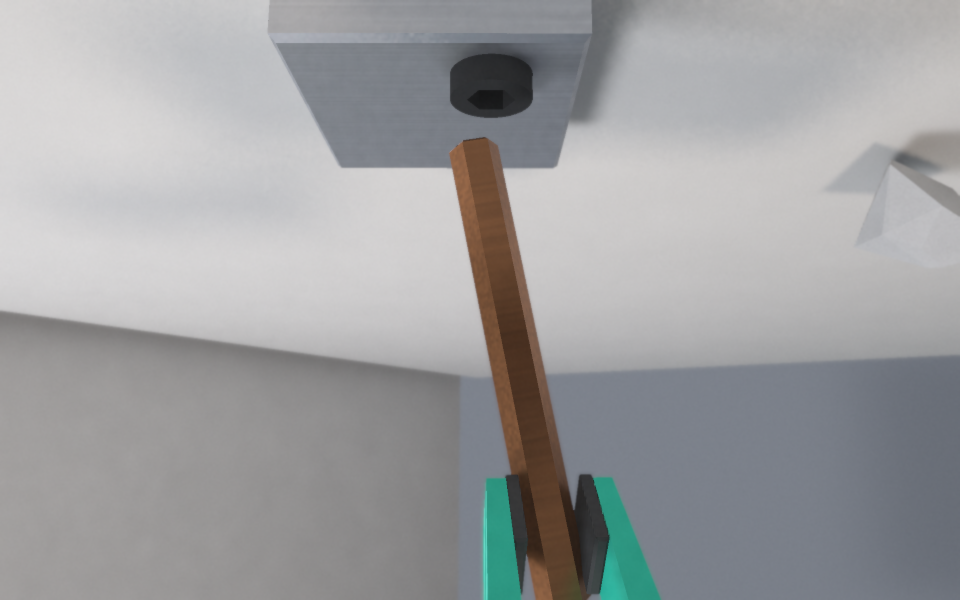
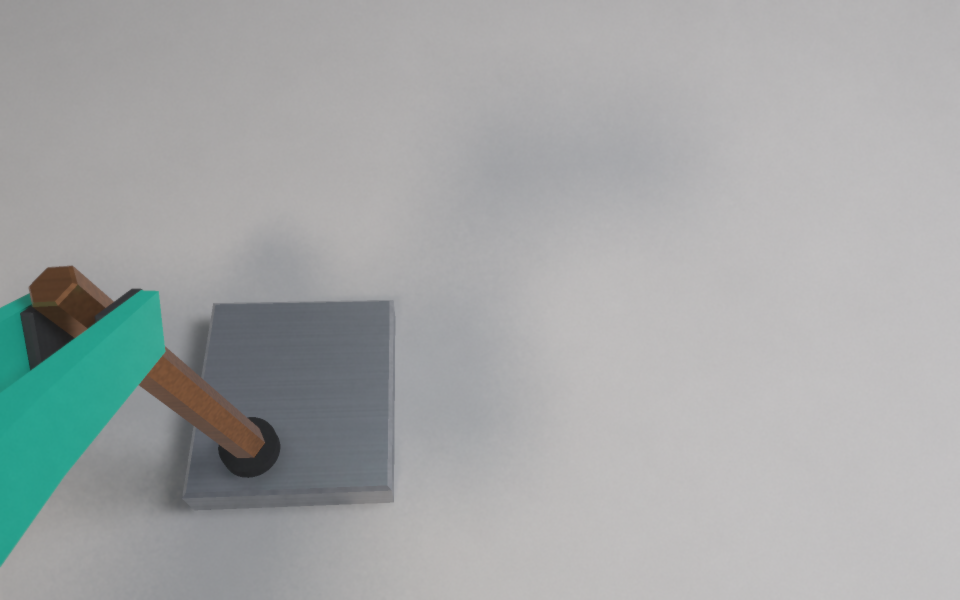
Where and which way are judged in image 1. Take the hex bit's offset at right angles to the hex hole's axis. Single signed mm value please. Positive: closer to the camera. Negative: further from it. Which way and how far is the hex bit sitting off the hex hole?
4
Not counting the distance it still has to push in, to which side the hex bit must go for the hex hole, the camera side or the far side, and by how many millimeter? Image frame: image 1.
To the far side, 4 mm.
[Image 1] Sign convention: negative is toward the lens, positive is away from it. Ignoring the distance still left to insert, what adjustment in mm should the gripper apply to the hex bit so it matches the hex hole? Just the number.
4
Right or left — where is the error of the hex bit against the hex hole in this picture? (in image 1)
Left
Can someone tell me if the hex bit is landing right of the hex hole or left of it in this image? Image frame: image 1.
It's landing left of it.
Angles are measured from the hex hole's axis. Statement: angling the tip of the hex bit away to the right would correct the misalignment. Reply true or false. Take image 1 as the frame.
true
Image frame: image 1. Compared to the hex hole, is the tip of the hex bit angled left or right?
Left.
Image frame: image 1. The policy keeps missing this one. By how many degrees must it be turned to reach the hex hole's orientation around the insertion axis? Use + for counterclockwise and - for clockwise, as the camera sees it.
4°
